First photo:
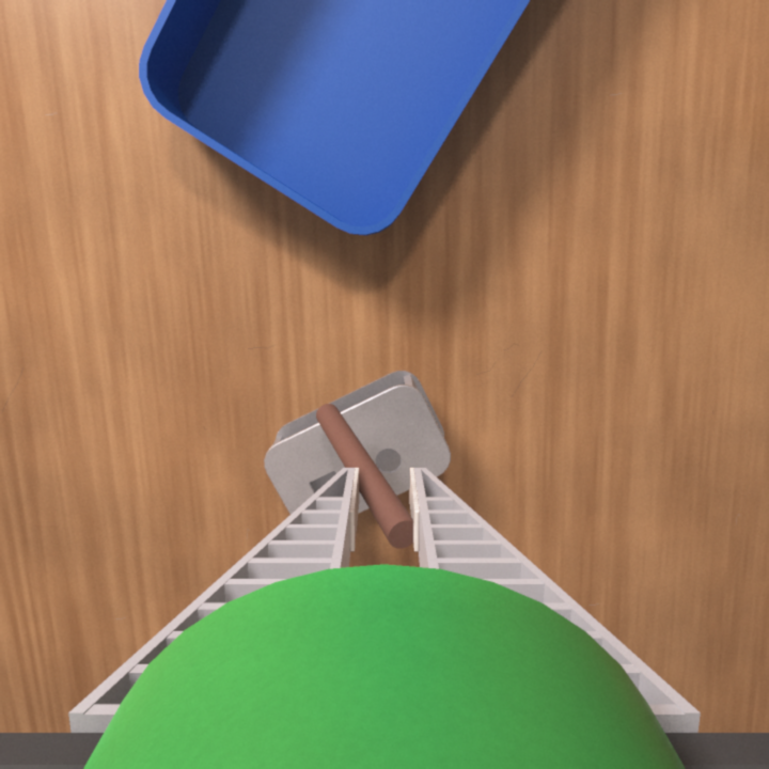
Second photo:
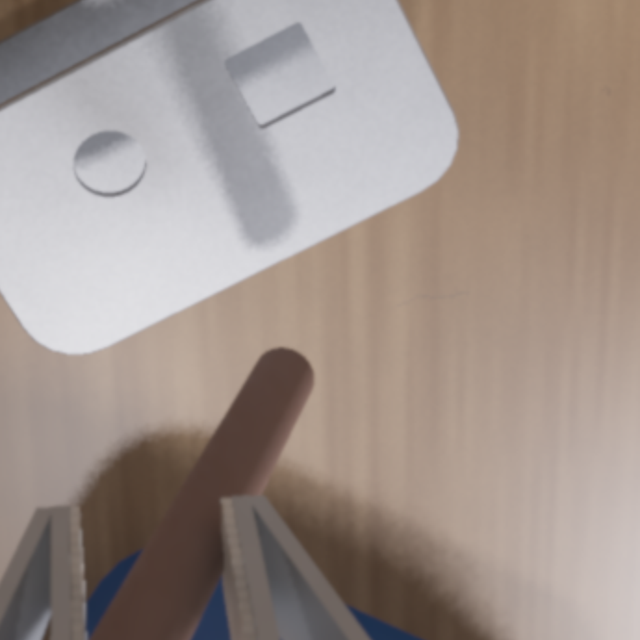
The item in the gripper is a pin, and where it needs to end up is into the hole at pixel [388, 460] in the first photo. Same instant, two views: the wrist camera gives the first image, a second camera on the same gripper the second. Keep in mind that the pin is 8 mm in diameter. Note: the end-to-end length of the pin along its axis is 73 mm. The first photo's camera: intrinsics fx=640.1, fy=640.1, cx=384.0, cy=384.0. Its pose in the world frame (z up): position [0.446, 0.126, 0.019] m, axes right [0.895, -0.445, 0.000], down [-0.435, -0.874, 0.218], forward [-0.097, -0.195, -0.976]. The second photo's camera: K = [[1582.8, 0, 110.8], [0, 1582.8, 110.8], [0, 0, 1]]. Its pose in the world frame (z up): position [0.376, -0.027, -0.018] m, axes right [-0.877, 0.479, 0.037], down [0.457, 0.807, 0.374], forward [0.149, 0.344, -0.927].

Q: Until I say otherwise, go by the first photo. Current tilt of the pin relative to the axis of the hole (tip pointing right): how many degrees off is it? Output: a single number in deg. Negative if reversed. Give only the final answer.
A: -20
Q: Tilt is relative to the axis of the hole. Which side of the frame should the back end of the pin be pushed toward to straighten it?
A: Left
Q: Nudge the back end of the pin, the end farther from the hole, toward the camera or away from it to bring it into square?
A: Toward the camera
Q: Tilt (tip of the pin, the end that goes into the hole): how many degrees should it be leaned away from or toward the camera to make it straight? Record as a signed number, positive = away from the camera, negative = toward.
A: 7°
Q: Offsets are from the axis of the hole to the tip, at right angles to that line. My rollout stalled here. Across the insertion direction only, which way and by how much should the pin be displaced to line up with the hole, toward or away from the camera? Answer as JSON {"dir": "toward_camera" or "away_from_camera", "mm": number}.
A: {"dir": "away_from_camera", "mm": 20.3}
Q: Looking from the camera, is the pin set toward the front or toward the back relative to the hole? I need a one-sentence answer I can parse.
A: It is set toward the front.
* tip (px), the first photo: [327, 414]
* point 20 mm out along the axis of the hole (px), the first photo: [388, 480]
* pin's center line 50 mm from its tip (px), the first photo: [373, 486]
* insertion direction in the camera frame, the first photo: [0.00, -0.22, 0.98]
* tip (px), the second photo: [284, 376]
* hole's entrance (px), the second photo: [109, 164]
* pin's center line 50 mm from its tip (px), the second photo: [183, 560]
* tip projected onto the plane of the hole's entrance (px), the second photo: [266, 308]
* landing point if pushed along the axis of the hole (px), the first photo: [331, 401]
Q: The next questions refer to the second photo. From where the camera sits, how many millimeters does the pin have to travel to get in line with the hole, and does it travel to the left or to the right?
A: 17.6 mm, to the left
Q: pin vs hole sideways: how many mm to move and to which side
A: 17.6 mm, left
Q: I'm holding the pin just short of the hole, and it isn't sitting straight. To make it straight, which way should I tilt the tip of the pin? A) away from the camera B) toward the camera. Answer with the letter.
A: B
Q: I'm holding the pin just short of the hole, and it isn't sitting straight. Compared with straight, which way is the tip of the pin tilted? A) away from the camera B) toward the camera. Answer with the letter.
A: A
